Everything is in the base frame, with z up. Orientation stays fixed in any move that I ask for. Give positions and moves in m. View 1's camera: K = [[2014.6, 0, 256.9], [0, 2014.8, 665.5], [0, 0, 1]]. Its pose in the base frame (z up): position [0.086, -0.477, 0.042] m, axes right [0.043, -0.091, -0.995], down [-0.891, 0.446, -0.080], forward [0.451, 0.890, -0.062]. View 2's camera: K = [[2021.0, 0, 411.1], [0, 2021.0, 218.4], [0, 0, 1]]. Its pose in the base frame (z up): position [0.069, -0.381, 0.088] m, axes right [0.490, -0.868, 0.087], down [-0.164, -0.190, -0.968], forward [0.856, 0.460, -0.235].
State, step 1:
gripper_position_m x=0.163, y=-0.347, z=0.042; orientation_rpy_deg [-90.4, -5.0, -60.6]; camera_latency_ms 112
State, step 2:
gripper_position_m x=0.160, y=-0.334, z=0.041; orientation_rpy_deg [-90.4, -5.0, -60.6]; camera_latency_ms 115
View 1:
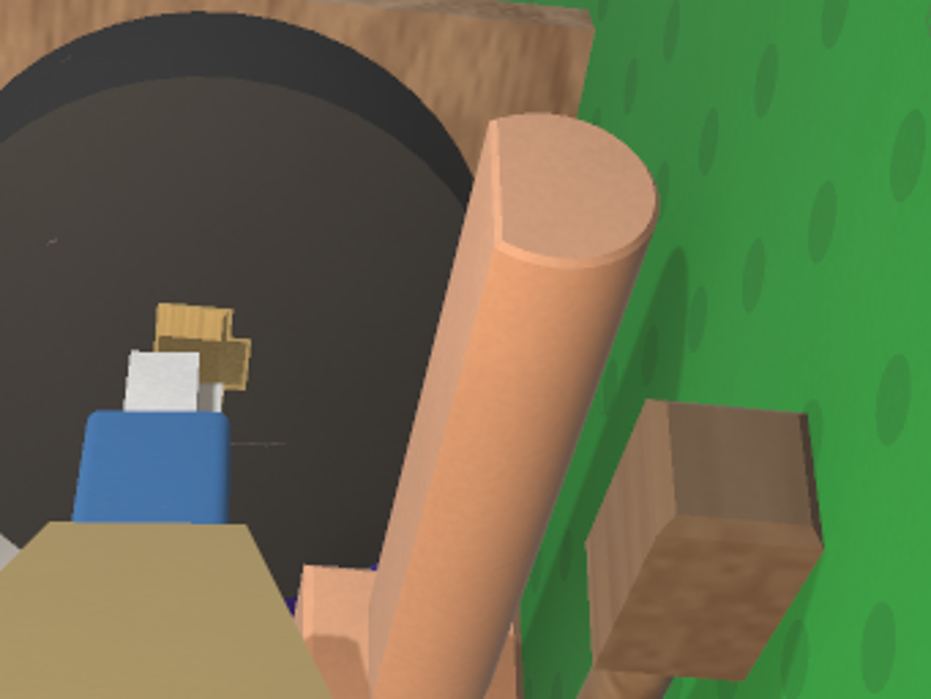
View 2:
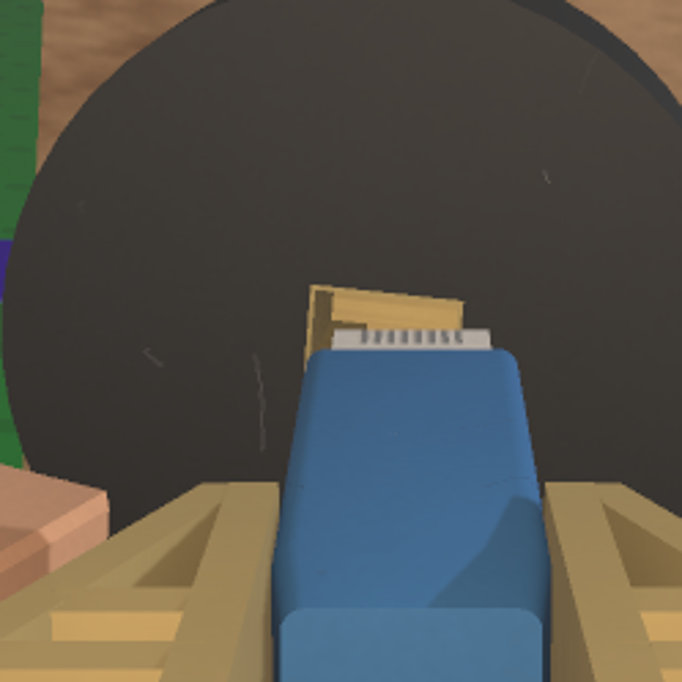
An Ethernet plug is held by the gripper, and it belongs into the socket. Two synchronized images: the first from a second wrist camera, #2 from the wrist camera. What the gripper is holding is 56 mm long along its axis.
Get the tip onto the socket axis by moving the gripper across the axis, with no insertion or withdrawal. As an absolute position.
x=0.159, y=-0.331, z=0.039
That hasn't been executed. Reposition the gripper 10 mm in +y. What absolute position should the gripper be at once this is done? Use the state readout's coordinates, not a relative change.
x=0.160, y=-0.324, z=0.041
